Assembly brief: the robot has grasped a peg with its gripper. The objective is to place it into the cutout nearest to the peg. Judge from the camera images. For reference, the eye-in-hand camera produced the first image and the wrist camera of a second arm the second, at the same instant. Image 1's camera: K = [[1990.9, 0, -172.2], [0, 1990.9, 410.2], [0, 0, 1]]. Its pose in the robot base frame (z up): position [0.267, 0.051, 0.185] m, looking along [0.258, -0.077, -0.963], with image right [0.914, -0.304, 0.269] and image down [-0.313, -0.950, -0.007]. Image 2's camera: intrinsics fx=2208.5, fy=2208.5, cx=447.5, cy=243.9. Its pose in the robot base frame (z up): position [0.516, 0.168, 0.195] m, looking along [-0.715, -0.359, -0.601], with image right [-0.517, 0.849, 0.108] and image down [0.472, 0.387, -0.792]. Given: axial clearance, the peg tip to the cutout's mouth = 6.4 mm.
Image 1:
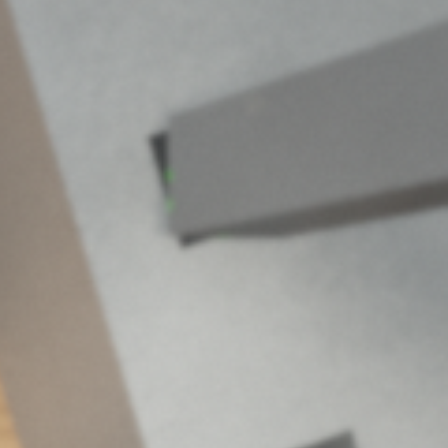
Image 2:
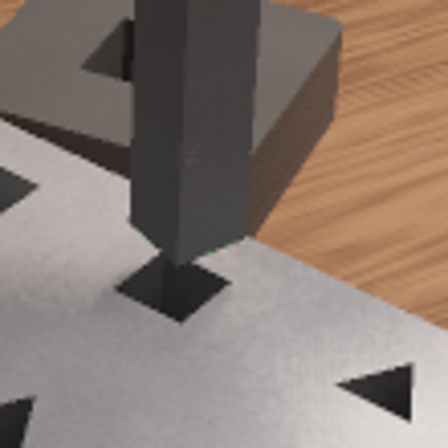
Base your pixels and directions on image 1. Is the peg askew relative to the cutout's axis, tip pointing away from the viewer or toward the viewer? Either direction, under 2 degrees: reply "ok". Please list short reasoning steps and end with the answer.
If it were straight, the peg would be seen about 28° from end-on
It's seen about 28° from end-on
Its back end leans 28 - 28 = 0°
Answer: ok

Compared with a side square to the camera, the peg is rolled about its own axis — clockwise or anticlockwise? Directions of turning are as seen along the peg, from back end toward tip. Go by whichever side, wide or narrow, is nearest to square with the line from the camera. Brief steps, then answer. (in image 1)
Across its tip, its midline runs from (222, 118) to (223, 238)
Square to the camera, that would run from (208, 120) to (237, 236)
So it's rolled about 15° clockwise
Answer: Clockwise

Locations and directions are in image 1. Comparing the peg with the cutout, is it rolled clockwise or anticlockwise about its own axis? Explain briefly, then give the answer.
Across its tip, its midline runs from (222, 118) to (223, 238)
Matched to the cutout, that would run from (205, 121) to (240, 235)
So it's rolled about 18° clockwise
Answer: Clockwise

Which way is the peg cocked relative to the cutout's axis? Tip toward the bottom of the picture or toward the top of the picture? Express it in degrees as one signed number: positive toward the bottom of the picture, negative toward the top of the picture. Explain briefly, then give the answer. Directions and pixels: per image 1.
Tip at (223, 178)
30 mm back along its center line: (426, 125)
If it were straight, that would be at (426, 125)
The difference has a component of 0.0 px toward the top of the picture
At about 14.8 px/mm, that's 0.0 / 14.8 = 0.0 mm
Its back end leans asin(0.0 / 30) = 0° that way
Answer: 0

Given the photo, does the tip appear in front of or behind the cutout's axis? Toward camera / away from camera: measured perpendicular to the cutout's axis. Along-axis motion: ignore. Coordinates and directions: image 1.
In front

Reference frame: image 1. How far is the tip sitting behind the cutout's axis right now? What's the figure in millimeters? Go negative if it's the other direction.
-2.7
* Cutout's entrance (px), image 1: (215, 176)
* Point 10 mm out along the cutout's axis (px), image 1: (271, 161)
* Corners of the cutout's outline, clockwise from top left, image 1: (146, 136), (248, 103), (282, 215), (181, 249)
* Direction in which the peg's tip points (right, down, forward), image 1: [-0.27, 0.01, 0.96]
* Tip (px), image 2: (187, 231)
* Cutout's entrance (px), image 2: (172, 285)
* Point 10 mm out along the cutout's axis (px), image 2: (175, 218)
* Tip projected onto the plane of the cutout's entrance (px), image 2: (185, 273)
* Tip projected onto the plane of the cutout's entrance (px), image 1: (188, 187)

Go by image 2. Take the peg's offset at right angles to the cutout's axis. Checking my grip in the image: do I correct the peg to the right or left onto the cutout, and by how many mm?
Left, 1.4 mm

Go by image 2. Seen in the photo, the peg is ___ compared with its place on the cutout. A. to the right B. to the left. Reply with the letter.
A

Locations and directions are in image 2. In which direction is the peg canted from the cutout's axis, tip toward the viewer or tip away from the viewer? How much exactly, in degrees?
0 degrees
